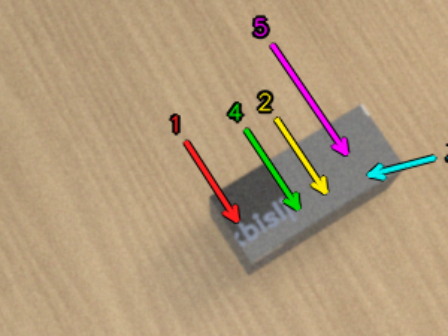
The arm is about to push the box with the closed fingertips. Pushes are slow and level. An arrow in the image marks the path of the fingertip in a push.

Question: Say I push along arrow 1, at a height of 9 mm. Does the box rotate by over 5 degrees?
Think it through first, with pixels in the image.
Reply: The push goes from [186, 142] to [236, 219].
In the image, it goes mostly down.
The center of mass is at [303, 192]. Projected to the push's height, it's at [301, 196].
The push's line passes left of the center of mass.
Pushing down, left of the center of mass, turns it counterclockwise.
Answer: Yes
